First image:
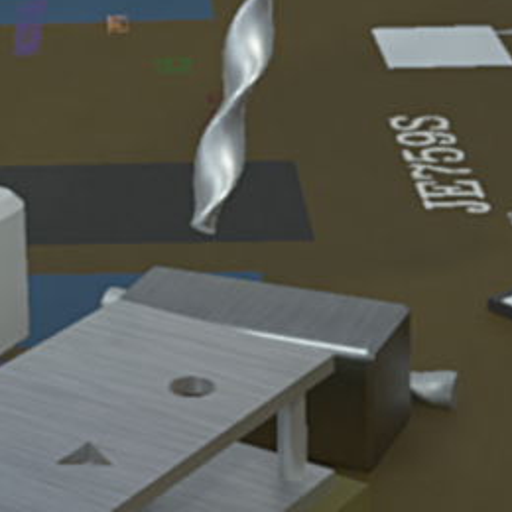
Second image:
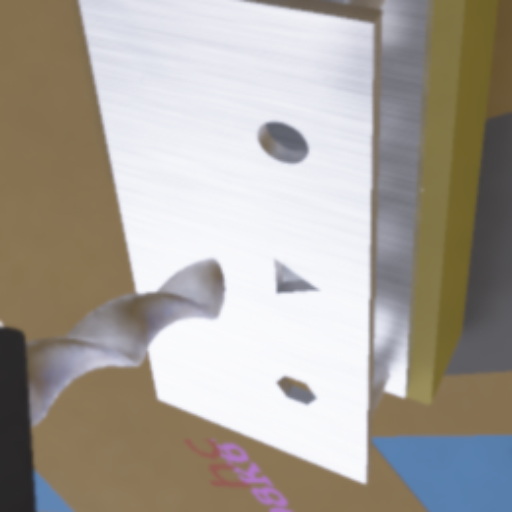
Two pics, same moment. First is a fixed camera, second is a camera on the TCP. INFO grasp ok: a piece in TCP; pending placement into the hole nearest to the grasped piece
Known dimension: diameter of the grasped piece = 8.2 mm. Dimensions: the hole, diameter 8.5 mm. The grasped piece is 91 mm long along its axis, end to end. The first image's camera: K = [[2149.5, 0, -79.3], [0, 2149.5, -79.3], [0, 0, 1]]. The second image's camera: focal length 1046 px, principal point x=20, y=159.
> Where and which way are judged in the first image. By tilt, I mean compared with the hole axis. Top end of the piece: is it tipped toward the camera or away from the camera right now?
away
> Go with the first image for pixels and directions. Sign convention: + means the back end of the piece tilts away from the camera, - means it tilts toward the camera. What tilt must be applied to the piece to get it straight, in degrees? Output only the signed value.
-28.6
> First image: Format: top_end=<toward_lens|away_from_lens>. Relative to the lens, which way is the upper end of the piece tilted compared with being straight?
top_end=away_from_lens
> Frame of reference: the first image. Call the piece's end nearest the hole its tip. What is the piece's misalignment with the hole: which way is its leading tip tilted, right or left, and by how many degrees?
Left, 15.5 degrees
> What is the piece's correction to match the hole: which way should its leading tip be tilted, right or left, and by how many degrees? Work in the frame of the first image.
Right, 15.5 degrees
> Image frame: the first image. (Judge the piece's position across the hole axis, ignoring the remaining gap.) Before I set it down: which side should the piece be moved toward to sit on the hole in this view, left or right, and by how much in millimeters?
Left, 2 millimeters
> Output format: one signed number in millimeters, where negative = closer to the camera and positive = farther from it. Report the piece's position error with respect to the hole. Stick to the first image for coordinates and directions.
-2
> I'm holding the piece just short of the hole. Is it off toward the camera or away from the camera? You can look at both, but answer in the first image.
It's off toward the camera.
